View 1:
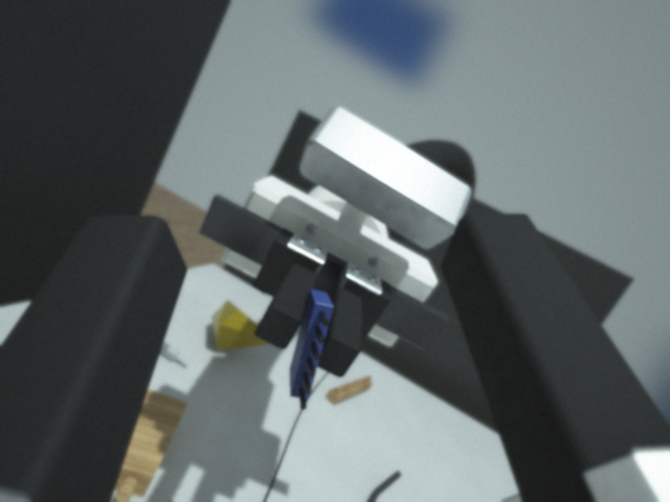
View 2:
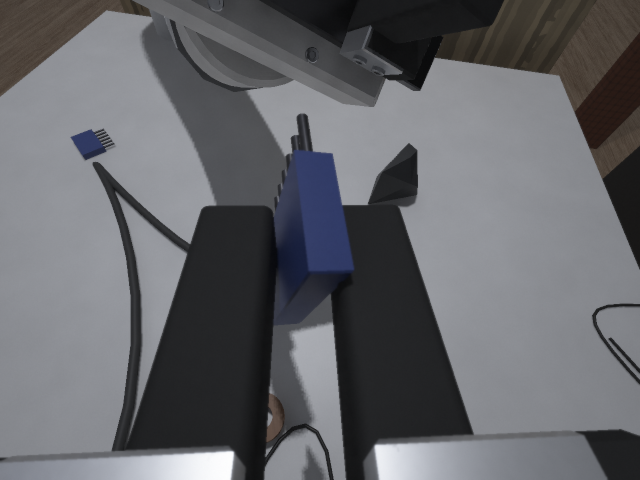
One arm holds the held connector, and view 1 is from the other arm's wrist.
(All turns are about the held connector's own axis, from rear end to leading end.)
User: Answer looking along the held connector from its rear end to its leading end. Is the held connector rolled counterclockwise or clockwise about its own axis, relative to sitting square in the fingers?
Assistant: Clockwise

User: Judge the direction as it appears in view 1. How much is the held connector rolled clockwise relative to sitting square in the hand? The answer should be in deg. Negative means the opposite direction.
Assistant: -13

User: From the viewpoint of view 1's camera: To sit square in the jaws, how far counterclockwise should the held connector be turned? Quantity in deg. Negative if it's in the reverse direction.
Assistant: -13
